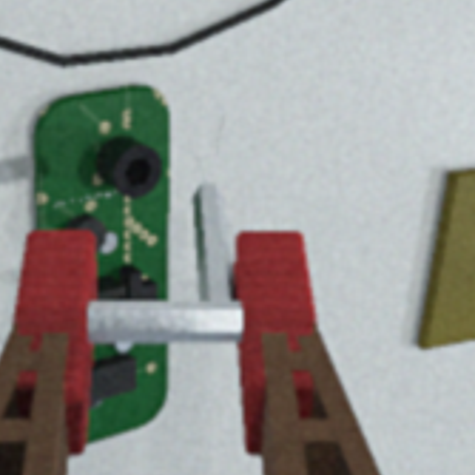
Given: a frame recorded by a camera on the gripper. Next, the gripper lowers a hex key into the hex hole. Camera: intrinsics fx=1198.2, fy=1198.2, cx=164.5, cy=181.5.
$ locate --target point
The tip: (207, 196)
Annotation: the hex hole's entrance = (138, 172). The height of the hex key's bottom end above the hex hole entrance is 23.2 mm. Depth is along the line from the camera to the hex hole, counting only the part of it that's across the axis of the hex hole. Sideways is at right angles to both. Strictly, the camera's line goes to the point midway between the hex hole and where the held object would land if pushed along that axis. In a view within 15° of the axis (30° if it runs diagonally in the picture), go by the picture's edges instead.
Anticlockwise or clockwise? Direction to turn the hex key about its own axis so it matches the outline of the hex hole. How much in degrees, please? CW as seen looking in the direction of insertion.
Unclear from this view: probably between 22° clockwise and 7° anticlockwise. A closer look or another angle would help.
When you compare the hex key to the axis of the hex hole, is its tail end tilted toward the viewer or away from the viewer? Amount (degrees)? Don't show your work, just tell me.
toward, 27°
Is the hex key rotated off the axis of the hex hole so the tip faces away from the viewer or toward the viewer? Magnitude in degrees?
away, 27°
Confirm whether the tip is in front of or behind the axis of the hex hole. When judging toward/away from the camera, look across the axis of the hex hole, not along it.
in front
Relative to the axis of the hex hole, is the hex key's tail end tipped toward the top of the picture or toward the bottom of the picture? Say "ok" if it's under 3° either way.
down
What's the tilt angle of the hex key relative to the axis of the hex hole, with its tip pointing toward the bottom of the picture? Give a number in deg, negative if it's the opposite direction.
-16
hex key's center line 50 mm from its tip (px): (221, 329)
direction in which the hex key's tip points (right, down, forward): [0.00, -0.33, 0.95]
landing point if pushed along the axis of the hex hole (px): (138, 155)
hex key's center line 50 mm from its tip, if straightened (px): (411, 315)
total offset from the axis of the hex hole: 3 mm
